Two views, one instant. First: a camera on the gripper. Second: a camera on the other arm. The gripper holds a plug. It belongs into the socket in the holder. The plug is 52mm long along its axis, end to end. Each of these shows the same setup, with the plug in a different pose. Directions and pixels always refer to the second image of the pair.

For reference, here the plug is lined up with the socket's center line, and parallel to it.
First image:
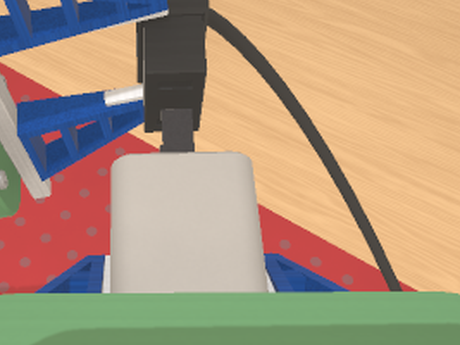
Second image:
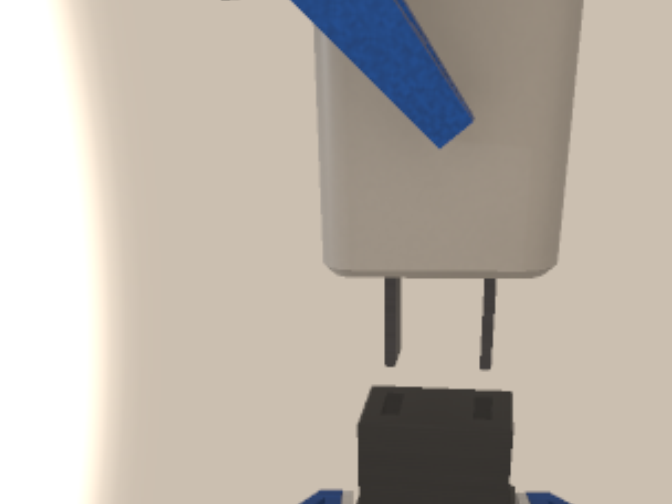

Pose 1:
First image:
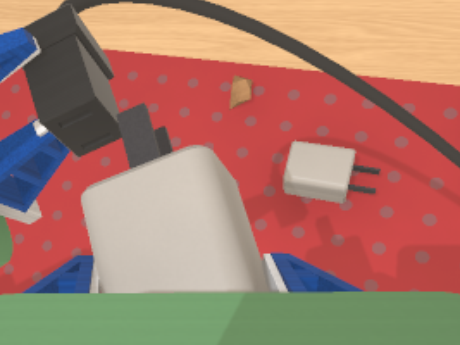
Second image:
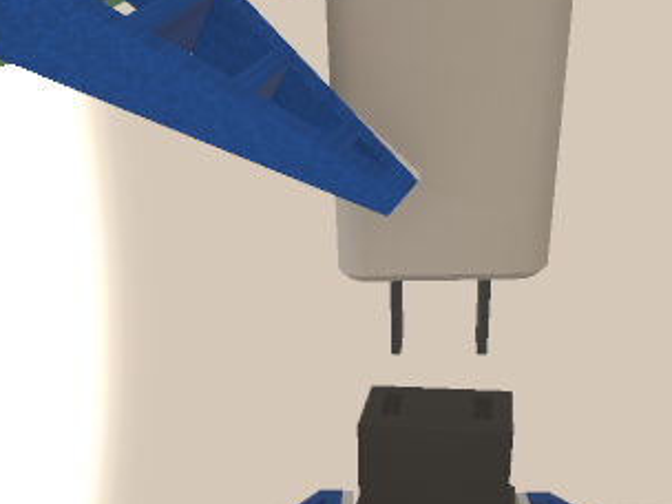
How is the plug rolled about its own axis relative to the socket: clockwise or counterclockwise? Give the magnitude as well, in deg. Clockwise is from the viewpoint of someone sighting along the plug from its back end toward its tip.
Counterclockwise, 4 degrees
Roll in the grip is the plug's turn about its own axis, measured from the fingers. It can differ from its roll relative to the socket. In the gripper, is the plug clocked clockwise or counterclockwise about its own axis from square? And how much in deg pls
Counterclockwise, 22 degrees
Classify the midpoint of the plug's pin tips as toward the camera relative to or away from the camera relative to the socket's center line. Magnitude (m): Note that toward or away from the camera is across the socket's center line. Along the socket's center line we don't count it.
Away, 0.0125 m
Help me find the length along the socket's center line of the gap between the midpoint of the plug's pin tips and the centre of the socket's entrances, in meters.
0.0041 m

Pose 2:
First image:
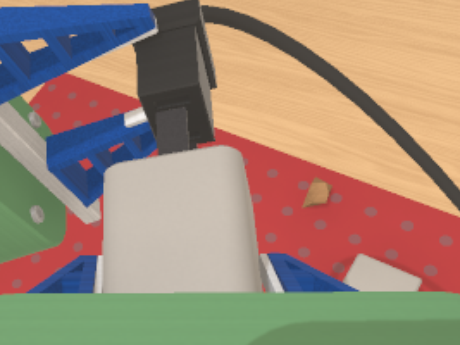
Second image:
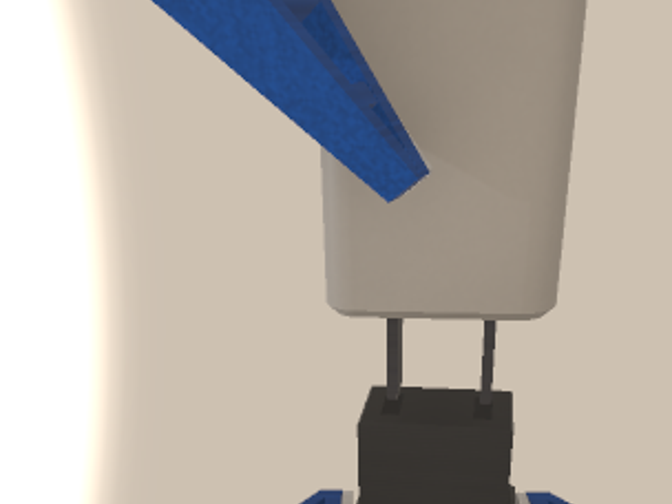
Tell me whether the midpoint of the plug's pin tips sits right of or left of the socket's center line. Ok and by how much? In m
Right, 0.0003 m
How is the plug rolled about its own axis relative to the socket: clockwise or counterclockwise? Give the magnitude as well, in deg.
0 degrees
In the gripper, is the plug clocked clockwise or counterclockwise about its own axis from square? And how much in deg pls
Counterclockwise, 15 degrees
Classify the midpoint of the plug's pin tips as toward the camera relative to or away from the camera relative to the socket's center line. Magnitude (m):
Toward, 0.0003 m
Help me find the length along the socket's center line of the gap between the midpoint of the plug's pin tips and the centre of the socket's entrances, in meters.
0.0020 m

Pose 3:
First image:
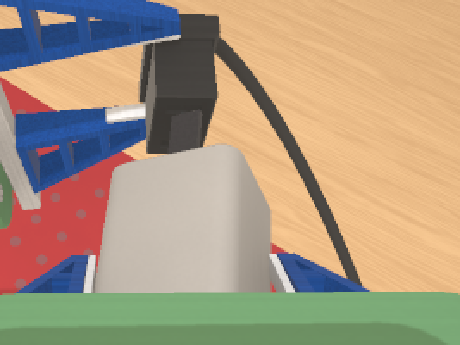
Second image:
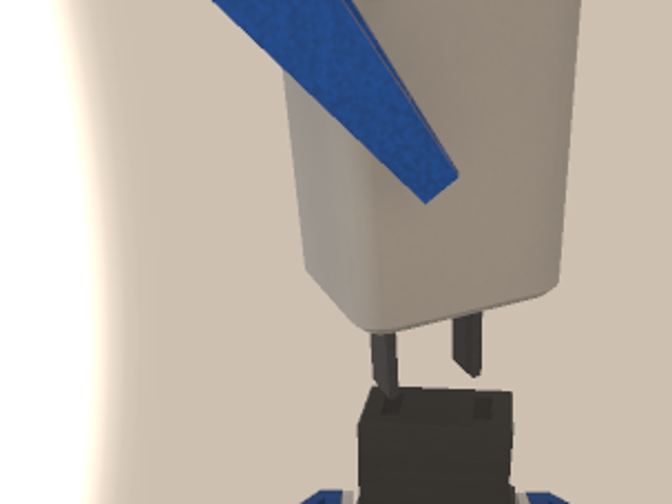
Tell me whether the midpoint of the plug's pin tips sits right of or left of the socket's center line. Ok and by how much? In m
Left, 0.0016 m
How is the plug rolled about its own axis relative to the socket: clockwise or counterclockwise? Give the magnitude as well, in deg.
Counterclockwise, 29 degrees
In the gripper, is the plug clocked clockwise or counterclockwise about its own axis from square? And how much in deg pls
Counterclockwise, 25 degrees
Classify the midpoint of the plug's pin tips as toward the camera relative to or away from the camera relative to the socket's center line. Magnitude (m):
Away, 0.0035 m
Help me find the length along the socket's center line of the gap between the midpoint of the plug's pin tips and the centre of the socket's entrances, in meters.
0.0026 m

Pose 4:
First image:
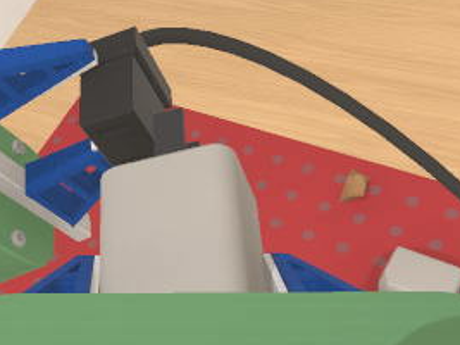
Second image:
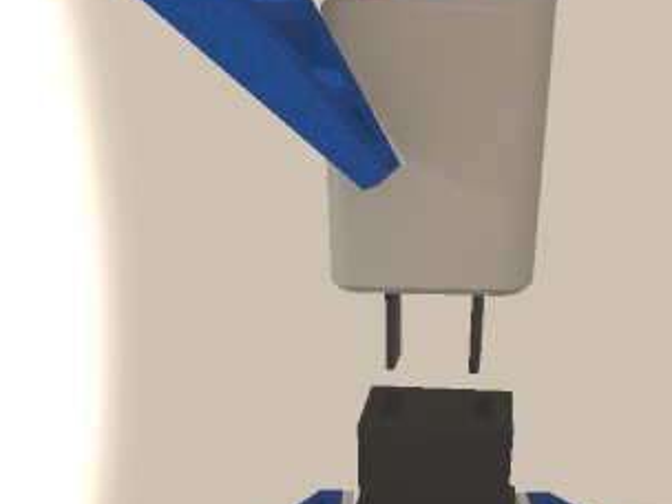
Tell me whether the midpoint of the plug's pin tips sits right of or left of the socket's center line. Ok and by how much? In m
Left, 0.0007 m
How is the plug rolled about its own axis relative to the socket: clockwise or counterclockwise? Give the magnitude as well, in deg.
Clockwise, 2 degrees
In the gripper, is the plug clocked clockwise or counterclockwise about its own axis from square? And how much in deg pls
Counterclockwise, 21 degrees
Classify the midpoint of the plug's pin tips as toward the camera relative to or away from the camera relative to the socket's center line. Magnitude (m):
Away, 0.0134 m
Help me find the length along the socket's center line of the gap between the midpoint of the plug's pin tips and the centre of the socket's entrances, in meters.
0.0007 m
